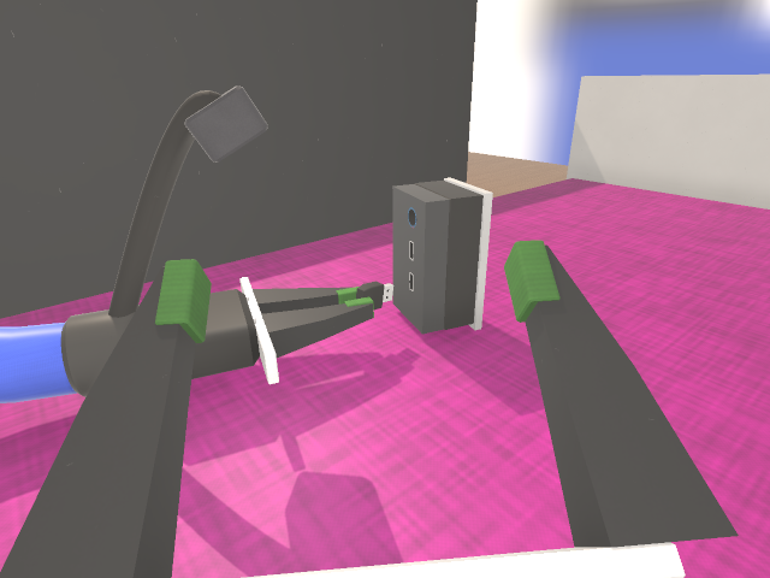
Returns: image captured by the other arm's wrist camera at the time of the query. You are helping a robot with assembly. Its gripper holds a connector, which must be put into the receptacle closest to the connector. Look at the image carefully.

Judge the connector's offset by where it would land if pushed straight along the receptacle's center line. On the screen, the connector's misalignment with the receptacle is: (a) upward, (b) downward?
(b) downward
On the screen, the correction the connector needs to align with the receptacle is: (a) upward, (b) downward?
(a) upward
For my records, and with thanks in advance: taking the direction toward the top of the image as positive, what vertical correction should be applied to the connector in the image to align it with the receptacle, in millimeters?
+4.5 mm
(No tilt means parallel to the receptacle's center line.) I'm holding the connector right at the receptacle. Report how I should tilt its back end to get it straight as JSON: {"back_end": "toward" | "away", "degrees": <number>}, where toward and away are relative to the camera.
{"back_end": "away", "degrees": 23}
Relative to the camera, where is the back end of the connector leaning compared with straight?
Toward the camera
